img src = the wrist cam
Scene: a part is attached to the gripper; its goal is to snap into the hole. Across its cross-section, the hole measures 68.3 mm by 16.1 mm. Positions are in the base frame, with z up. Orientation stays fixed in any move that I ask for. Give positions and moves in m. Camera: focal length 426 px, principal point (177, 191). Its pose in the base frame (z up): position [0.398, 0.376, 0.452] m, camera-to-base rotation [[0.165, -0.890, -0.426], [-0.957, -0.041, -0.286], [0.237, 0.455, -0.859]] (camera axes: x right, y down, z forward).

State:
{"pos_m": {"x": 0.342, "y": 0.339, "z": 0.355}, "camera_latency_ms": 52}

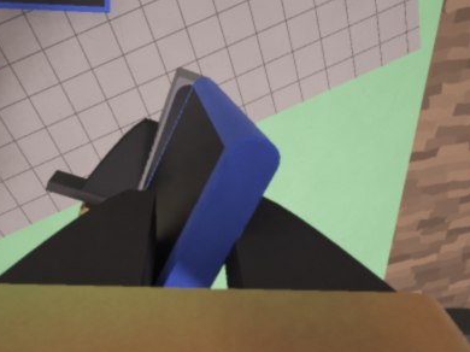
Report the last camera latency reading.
52 ms

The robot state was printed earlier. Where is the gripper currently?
{"x": 0.342, "y": 0.339, "z": 0.355}
